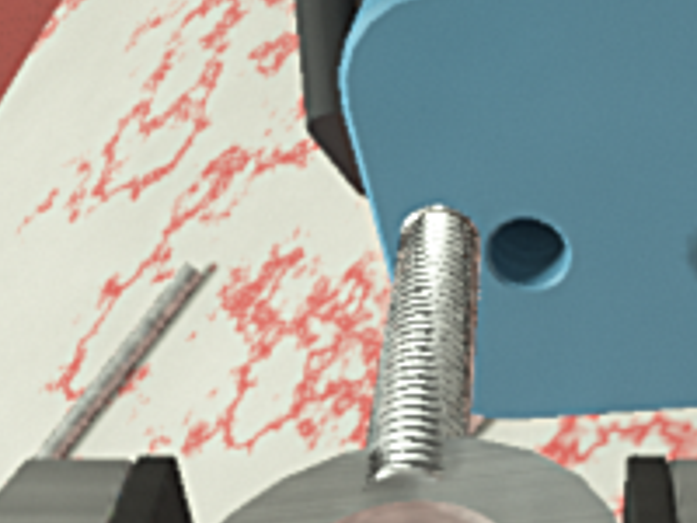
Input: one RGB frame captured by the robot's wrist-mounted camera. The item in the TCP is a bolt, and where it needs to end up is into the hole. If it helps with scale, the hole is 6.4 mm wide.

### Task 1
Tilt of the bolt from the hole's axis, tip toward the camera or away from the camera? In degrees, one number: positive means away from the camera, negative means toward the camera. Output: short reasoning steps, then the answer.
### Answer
If it were straight, the bolt would be seen about 33° from end-on
It's seen about 30° from end-on
Its tail end leans 33 - 30 = 3° toward the camera, so its tip points away from the camera
=> 3
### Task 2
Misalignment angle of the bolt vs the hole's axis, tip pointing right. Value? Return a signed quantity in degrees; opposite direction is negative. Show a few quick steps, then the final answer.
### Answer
Tip at (440, 241)
20 mm back along its center line: (421, 409)
If it were straight, that would be at (398, 421)
The difference has a component of 20.8 px right
At about 16.78 px/mm, that's 20.8 / 16.78 = 1.2 mm
Its tail end leans asin(1.2 / 20) = 3° that way, so its tip points left
=> -3
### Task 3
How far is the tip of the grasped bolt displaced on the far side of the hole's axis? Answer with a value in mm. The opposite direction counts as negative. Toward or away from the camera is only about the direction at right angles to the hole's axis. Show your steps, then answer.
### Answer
Tip at (440, 241), hole at (527, 255)
Gap along the axis ≈ 8.9 mm
Pushed straight in, it lands at (455, 178)
Its miss has a component of 60.9 px toward the camera
Scale that way ≈ 11.05 px/mm
Offset = 60.9 / 11.05 = 5.5 mm
=> -5.5
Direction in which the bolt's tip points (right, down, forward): [0.00, -0.67, 0.74]
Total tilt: 5 degrees
